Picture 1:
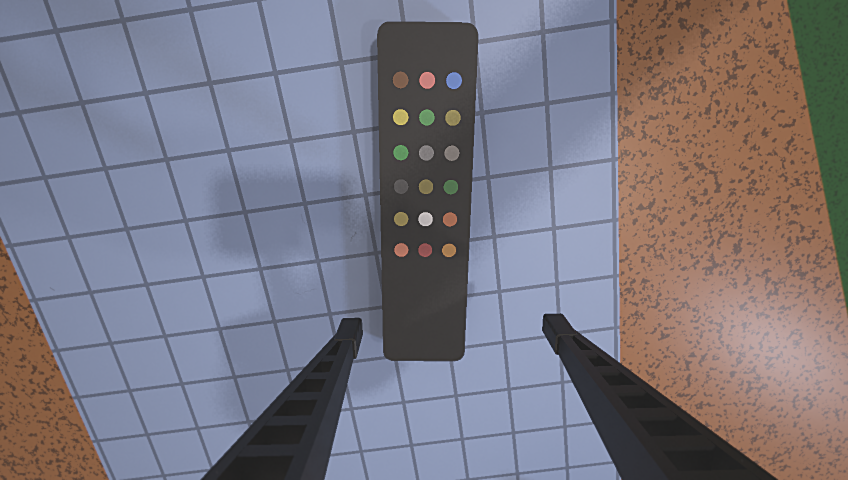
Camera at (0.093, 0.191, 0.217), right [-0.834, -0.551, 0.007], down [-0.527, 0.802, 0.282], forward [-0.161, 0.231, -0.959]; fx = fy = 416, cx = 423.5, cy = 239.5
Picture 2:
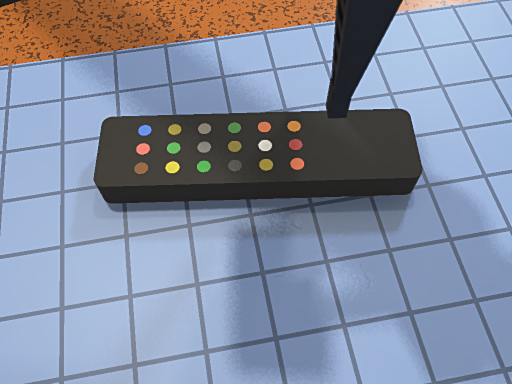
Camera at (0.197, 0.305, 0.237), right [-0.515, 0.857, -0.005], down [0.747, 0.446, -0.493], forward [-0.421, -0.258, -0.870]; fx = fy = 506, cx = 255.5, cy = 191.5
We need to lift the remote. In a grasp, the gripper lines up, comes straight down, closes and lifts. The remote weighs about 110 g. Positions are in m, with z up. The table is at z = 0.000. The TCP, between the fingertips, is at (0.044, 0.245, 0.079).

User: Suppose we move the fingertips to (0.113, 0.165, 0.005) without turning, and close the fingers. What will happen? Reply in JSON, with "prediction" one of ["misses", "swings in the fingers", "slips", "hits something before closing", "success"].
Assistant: {"prediction": "success"}

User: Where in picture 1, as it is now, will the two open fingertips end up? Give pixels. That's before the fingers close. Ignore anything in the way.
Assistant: (345, 48) and (485, 45)

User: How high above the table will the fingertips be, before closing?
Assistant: 0.005 m
